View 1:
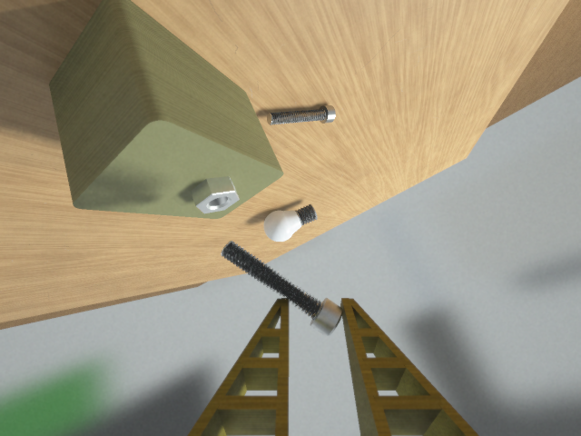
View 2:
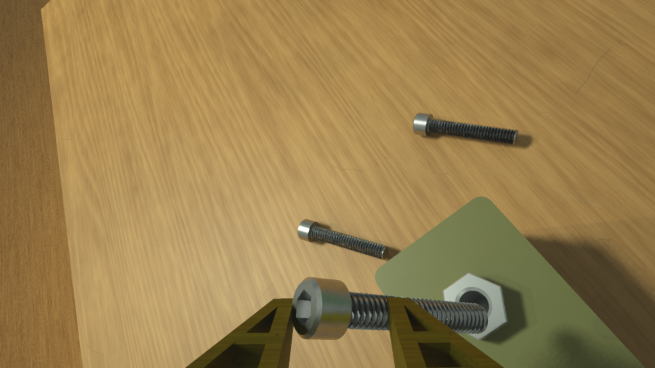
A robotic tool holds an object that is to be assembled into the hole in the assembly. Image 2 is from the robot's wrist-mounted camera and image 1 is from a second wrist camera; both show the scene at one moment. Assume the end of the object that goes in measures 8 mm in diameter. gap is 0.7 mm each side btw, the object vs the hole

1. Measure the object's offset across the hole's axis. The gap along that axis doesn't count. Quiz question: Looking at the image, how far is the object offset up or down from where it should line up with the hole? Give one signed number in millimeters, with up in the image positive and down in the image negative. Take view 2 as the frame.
-5.7 mm

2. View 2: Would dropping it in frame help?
No

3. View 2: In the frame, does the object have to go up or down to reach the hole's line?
It has to go up in the frame.

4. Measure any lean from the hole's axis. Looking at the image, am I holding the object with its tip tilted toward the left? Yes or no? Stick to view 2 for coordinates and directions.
No

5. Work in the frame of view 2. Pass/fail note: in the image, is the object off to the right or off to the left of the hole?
Off to the right
